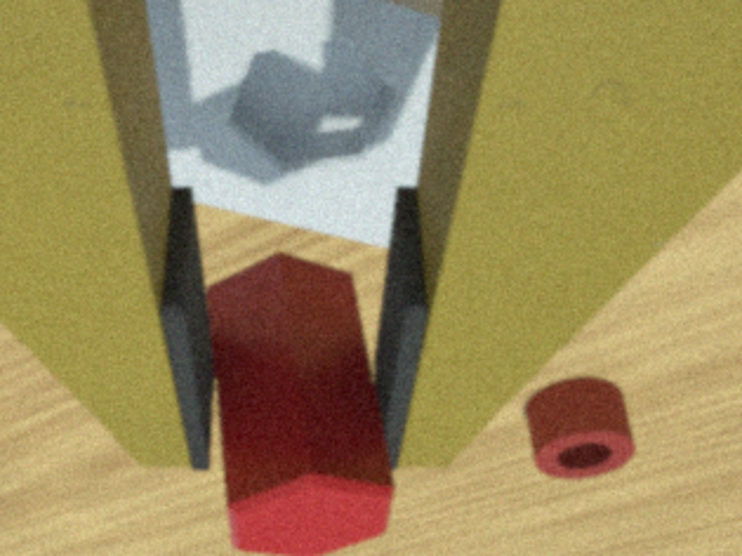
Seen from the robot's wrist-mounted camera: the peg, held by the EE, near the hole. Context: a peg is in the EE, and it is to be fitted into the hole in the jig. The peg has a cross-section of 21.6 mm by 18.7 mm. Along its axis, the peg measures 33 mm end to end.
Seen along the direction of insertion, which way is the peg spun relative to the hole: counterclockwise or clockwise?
It's spun counterclockwise.

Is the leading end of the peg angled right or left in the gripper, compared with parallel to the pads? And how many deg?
Left, 6.9 degrees

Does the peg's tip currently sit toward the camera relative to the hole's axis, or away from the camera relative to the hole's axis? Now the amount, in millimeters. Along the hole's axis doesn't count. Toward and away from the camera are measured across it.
Away, 3.9 mm

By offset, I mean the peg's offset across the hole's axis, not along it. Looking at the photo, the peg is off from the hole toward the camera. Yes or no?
No

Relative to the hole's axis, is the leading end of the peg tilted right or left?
Left

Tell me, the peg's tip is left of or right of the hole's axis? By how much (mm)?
Left, 5.0 mm

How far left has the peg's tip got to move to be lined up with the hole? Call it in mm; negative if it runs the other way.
-5.0

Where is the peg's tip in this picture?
(279, 300)

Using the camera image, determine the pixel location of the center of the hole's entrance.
(311, 109)

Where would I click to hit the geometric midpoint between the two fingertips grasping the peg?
(294, 415)

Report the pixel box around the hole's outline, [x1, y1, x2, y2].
[232, 43, 392, 167]

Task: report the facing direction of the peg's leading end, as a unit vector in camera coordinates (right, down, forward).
[-0.12, -0.83, 0.55]

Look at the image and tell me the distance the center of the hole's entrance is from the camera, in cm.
14.8 cm

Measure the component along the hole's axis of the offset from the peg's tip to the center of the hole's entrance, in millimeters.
32.6 mm

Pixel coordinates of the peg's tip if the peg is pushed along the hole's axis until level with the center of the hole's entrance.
(278, 130)

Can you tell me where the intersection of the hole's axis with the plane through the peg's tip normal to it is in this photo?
(317, 280)

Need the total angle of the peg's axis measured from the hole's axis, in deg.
6.1 degrees
